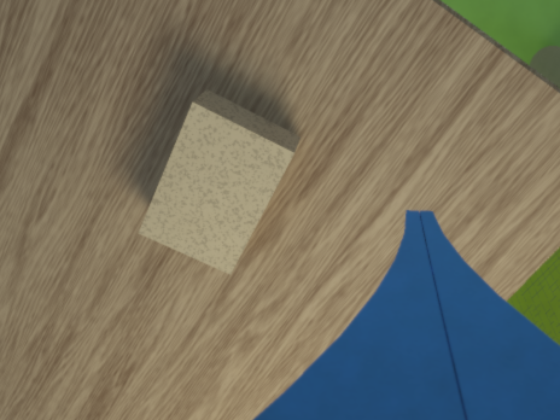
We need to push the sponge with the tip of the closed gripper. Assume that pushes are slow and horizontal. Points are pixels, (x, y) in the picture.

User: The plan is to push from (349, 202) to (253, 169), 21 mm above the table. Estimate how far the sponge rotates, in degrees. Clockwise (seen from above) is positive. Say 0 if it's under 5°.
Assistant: -17

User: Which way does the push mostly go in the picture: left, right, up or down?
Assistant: left
